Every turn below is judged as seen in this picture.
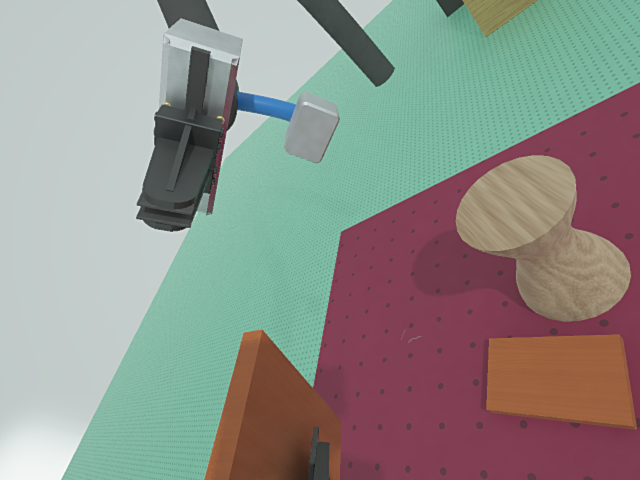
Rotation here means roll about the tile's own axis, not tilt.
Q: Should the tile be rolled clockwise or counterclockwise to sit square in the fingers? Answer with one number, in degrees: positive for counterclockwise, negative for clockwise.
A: -23
